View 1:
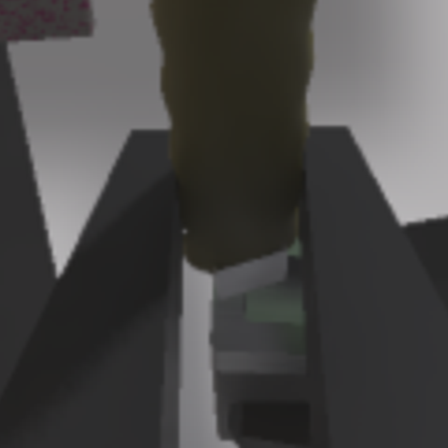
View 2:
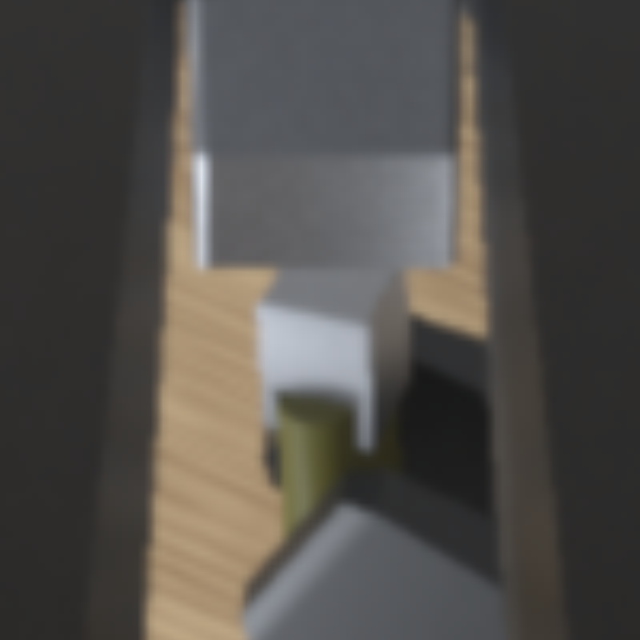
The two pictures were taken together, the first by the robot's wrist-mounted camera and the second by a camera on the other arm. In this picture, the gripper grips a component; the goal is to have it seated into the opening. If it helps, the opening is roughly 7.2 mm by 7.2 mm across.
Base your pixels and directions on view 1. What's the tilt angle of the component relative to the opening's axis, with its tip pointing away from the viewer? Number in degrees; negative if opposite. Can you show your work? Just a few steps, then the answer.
If it were straight, the component would be seen about 20° from end-on
It's seen about 18° from end-on
Its rear end leans 20 - 18 = 2° toward the viewer, so its tip points away from the viewer
=> 2

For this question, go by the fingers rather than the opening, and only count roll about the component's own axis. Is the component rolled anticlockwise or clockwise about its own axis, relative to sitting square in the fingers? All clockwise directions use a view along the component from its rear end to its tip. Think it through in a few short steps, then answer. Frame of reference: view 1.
Across its tip, its midline runs from (208, 269) to (275, 248)
Square in the fingers, that would run from (206, 259) to (276, 258)
So it's rolled about 17° anticlockwise
=> Anticlockwise

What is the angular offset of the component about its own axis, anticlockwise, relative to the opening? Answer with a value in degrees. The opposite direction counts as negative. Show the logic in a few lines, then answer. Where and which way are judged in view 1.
Across its tip, its midline runs from (208, 269) to (275, 248)
Matched to the opening, that would run from (207, 257) to (276, 260)
So it's rolled about 21° anticlockwise
=> 21
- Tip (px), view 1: (241, 259)
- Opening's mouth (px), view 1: (281, 288)
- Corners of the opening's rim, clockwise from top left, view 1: (247, 254), (317, 257), (315, 324), (243, 320)
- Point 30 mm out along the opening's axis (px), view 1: (287, 171)
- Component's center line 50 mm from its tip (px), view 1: (236, 23)
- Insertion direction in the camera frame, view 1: [0.03, 0.36, 0.93]
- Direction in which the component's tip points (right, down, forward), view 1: [0.03, 0.33, 0.94]
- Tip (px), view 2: (332, 277)
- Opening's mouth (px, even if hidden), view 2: (325, 187)
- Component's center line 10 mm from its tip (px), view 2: (338, 411)
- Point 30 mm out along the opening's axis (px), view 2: (325, 595)
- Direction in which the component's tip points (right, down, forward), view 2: [-0.04, -0.88, -0.47]
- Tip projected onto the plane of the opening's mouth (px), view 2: (332, 145)
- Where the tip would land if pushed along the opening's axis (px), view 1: (242, 290)

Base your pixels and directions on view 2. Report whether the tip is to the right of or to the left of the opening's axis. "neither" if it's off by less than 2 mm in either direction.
neither
